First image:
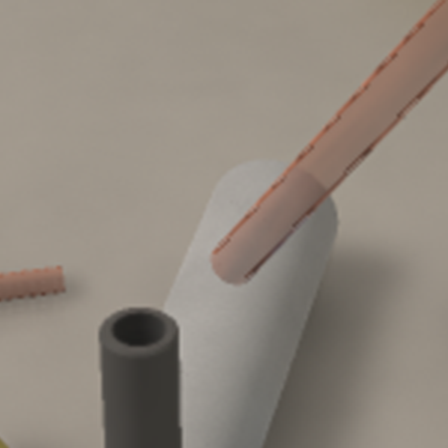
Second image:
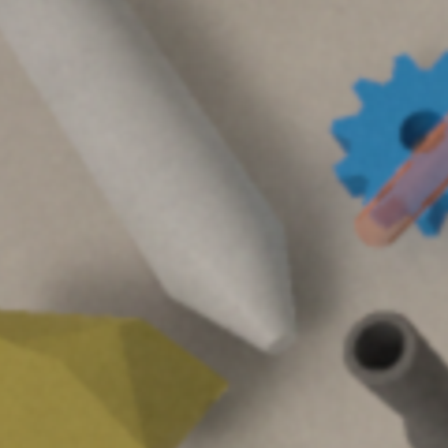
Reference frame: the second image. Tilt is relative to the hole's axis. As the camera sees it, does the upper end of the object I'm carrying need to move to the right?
No

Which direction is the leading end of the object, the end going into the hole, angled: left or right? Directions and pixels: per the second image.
left

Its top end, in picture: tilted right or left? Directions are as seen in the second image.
right

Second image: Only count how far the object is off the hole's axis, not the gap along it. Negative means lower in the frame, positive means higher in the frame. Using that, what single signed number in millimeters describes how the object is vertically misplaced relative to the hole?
+15.1 mm

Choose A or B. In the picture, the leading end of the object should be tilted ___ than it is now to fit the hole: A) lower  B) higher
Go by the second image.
B
